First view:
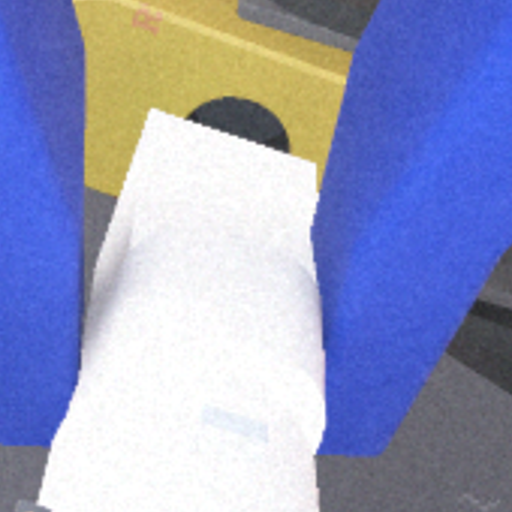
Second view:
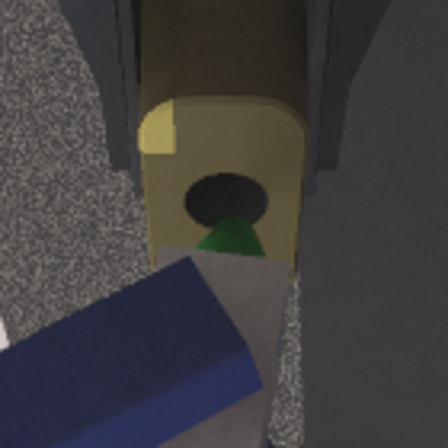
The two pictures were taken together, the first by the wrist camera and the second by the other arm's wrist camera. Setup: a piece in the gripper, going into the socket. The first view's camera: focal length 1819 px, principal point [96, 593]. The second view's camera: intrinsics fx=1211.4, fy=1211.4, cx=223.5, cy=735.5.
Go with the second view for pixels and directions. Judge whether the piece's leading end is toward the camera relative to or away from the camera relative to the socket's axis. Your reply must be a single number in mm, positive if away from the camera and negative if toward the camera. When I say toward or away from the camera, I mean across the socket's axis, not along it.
1.4
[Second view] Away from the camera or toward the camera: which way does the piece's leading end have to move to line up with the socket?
Toward
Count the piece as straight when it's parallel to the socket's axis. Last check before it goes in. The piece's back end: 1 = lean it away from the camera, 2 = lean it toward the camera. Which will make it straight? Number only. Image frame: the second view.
1
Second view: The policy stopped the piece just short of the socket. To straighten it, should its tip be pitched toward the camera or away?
Its tip should be pitched toward the camera.
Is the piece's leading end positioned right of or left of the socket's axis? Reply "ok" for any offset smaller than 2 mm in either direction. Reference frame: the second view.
ok
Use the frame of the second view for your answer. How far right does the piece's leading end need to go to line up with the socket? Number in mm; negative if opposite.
-1.0
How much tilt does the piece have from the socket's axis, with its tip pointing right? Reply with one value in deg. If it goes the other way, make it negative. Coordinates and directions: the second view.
9
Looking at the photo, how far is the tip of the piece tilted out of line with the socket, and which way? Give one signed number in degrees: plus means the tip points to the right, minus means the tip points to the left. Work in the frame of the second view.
9°
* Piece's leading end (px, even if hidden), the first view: [207, 168]
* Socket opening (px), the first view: [233, 148]
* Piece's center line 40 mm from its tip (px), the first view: [182, 463]
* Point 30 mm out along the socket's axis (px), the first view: [176, 398]
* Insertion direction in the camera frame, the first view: [0.17, -0.70, 0.70]
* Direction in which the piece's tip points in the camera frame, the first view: [0.08, -0.61, 0.79]
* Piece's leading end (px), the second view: [236, 229]
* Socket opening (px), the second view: [226, 203]
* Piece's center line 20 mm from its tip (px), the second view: [206, 397]
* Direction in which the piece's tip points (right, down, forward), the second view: [0.15, -0.94, 0.30]
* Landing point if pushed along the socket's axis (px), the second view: [236, 212]
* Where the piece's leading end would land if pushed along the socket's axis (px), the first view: [211, 153]
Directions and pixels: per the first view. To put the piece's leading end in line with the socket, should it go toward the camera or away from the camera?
Toward
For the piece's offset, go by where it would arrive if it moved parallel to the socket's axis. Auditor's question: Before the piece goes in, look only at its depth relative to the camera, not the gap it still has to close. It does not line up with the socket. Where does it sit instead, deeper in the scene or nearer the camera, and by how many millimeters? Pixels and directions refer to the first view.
Deeper in the scene, 0.8 mm
